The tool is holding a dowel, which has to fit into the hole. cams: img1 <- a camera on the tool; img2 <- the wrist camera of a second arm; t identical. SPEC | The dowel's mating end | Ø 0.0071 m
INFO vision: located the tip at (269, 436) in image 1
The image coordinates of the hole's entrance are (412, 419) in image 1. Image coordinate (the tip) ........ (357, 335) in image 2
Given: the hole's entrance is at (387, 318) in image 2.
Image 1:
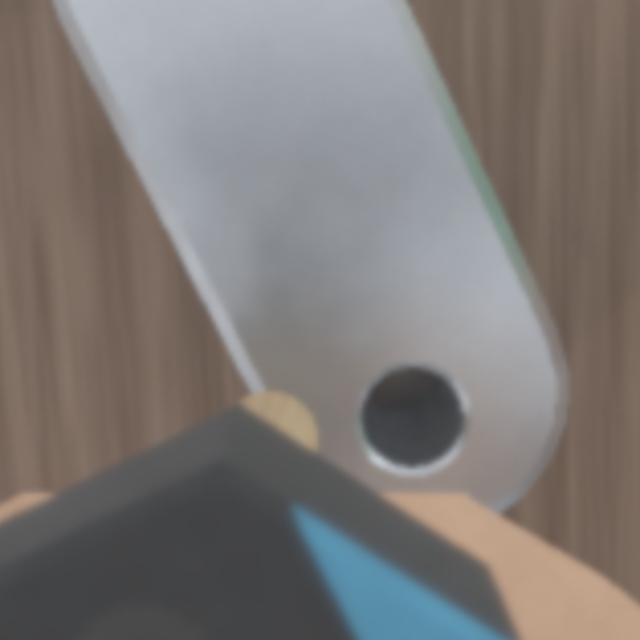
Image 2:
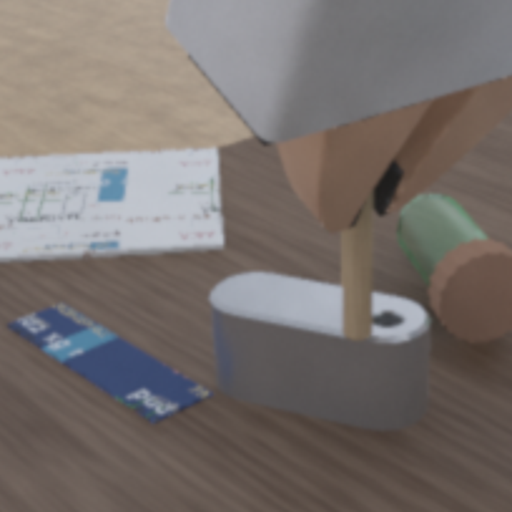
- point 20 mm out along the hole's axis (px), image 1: (437, 484)
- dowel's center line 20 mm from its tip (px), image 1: (257, 506)
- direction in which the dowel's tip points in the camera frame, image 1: [-0.02, -0.20, 0.98]
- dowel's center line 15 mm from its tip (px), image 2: (357, 276)
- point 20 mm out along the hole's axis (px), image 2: (387, 242)
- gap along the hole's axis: 0 mm
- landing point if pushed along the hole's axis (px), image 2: (357, 335)
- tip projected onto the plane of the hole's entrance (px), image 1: (269, 436)
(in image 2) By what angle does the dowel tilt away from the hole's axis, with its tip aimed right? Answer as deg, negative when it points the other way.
0.0
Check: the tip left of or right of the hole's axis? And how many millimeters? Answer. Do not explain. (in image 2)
left, 7 mm
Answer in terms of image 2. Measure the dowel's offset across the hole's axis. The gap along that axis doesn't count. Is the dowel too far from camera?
No
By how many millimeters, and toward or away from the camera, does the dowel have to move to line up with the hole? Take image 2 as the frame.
8 mm away from the camera.
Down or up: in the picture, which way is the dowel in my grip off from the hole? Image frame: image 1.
down
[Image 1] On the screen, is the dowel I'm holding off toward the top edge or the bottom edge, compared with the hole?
bottom
